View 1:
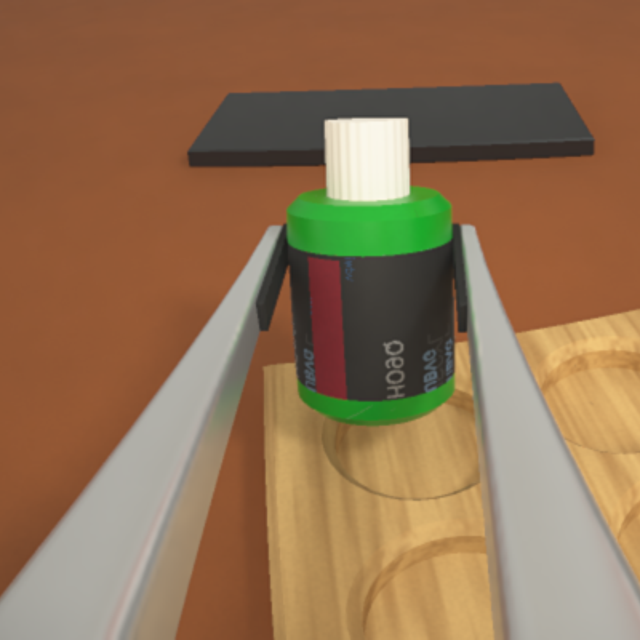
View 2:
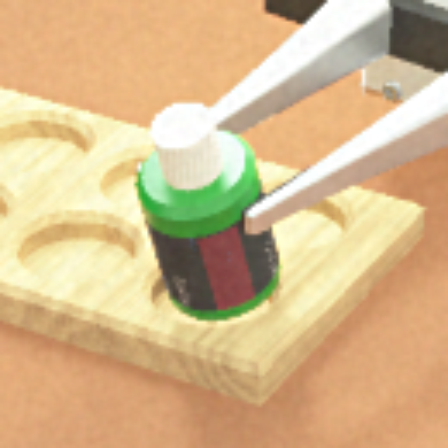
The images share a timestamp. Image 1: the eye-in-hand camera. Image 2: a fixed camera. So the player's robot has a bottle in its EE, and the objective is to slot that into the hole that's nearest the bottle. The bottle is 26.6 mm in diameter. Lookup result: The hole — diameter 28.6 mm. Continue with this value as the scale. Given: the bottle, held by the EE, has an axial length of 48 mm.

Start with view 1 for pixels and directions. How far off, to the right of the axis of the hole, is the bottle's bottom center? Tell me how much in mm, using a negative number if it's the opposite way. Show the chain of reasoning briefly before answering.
Bottom at (377, 397), hole at (417, 428)
Gap along the axis ≈ 5.0 mm
Pushed straight in, it lands at (378, 417)
Its miss has a component of 37.2 px left
Scale that way ≈ 5.82 px/mm
Offset = 37.2 / 5.82 = 6.4 mm
So: -6.4

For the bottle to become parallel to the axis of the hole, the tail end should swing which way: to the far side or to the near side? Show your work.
If it were straight, the bottle would be seen about 47° from end-on
It's seen about 66° from end-on
Its tail end leans 66 - 47 = 19° to the far side, so its bottom points to the near side
So: near side

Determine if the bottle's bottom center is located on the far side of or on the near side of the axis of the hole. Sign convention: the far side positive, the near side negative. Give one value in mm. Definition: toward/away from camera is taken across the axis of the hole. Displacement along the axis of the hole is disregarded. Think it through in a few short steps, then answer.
View 1: bottom at (377, 397), hole at (417, 428)
View 2: bottom at (225, 283), hole at (211, 286)
Let g be the gap along the axis, d the offset away from view 1's camera, and s the offset to the right in view 1
s ≈ -6.4 mm
In view 1 it looks 5.8 mm out along the axis: 0.7 g + 0.71 d + 0.03 s = 5.8
In view 2 it looks 0.8 mm out along the axis: 0.85 g - 0.43 d + 0.31 s = 0.8
Solving: g = 5.0 mm, d = 3.5 mm
So: +3.5

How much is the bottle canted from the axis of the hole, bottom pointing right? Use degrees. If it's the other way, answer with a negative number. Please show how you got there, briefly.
Bottom at (377, 397)
30 mm back along its center line: (369, 228)
If it were straight, that would be at (364, 250)
The difference has a component of 5.2 px right
At about 6.43 px/mm, that's 5.2 / 6.43 = 0.8 mm
Its tail end leans asin(0.8 / 30) = 2° that way, so its bottom points left
So: -2
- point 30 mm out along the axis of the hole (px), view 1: (409, 288)
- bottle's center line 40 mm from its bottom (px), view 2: (188, 152)
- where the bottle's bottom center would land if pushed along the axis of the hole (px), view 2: (225, 302)

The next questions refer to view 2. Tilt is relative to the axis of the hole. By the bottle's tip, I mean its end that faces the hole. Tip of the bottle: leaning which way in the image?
Right

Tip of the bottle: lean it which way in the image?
Left
